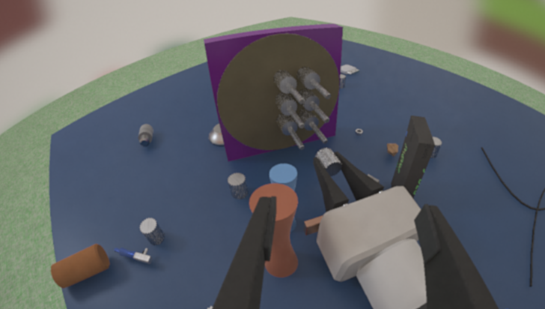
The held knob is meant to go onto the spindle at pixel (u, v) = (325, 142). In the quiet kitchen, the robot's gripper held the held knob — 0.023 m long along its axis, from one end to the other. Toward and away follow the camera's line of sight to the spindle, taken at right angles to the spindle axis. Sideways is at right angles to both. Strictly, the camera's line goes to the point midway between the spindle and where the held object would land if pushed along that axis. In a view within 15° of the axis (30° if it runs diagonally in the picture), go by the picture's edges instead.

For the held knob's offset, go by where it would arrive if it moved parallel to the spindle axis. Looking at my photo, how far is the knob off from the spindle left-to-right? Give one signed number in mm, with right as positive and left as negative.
-10.0 mm

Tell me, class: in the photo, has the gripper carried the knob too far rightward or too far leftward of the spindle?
It has carried it too far leftward.

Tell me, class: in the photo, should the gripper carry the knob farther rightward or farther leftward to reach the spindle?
It should carry it farther rightward.
